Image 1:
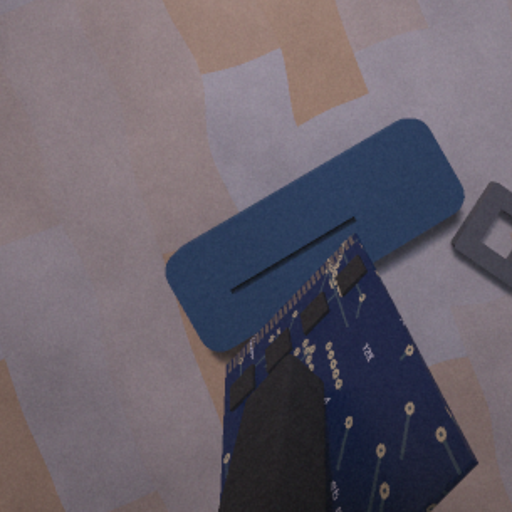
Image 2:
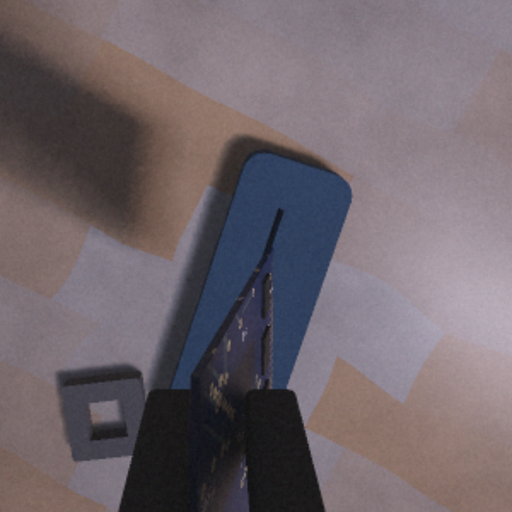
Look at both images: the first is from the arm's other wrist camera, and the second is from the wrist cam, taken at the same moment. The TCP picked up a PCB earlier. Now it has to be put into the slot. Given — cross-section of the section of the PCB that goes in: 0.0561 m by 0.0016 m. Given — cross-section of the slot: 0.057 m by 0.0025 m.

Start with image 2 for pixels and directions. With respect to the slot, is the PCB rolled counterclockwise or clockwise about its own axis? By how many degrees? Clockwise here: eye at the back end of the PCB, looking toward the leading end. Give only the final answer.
18° counterclockwise
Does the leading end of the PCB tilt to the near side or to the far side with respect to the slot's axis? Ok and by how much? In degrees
8° to the far side
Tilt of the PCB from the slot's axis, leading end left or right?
Right
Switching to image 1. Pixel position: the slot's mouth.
(294, 255)
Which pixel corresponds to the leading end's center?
(291, 300)
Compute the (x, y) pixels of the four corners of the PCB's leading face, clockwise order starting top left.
(352, 233), (355, 236), (231, 365), (227, 363)
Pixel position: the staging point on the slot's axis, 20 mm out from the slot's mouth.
(293, 275)
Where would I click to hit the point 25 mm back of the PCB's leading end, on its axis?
(304, 375)
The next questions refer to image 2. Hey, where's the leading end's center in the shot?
(270, 344)
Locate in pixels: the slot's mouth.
(258, 276)
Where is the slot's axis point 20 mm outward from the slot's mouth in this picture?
(263, 305)
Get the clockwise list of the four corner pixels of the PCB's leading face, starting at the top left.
(268, 249), (273, 250), (271, 440), (266, 439)
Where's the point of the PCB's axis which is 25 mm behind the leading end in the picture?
(250, 403)
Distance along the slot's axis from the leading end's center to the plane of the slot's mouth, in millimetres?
39.0 mm
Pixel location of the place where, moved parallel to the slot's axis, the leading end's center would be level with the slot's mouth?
(259, 277)
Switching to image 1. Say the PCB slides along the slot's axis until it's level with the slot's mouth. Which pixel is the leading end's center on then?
(293, 254)
